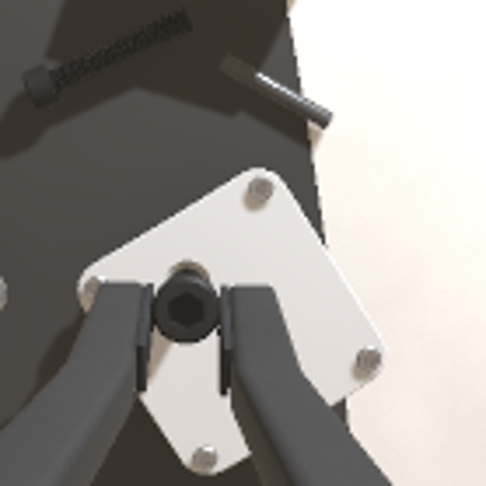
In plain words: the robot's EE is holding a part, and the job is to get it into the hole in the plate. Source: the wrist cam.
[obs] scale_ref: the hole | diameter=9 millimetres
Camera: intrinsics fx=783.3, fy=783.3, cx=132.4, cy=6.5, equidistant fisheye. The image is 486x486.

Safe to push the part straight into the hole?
Yes. It's lined up and straight, so push it straight in.
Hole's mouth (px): (187, 283)
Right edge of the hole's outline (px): (206, 283)
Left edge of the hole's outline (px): (168, 284)
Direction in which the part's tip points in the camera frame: [0.07, 0.25, 0.97]

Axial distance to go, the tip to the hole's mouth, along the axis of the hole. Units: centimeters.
Unclear when looking along the axis: probably 0 to 0.7 cm. A side view would settle it.
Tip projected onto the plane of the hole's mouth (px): (187, 283)
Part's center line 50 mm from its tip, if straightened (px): (185, 311)
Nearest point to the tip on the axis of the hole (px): (187, 284)
